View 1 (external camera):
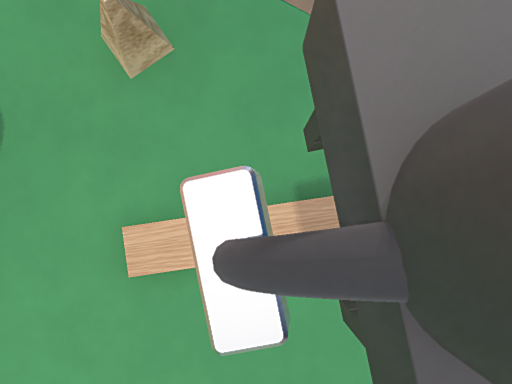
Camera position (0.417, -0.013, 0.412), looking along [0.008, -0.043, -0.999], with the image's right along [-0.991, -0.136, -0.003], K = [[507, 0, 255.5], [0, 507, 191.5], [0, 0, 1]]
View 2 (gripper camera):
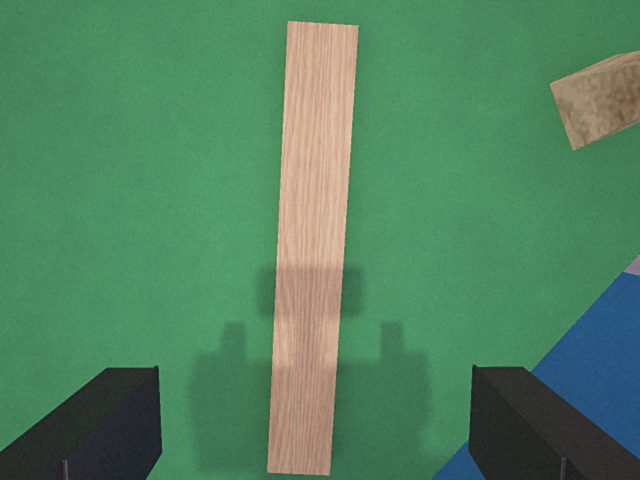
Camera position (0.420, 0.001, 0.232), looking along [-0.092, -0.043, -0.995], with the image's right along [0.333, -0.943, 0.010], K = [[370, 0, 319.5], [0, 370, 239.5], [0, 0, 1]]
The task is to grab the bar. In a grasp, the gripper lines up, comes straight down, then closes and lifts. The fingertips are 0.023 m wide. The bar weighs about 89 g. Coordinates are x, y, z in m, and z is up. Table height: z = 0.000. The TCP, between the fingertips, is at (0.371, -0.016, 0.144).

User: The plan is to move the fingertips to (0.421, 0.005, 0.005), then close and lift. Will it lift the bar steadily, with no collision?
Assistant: Yes.

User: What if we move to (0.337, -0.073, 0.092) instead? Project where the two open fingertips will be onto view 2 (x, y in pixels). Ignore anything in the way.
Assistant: (325, 456) and (516, 455)

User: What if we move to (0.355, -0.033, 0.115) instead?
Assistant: (230, 421) and (463, 420)

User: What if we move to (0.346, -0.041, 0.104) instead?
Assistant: (251, 433) and (463, 432)

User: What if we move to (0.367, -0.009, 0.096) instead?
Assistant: (192, 342) and (396, 341)

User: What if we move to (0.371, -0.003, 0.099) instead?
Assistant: (175, 330) and (386, 330)

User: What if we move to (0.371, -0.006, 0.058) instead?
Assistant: (214, 303) and (376, 303)
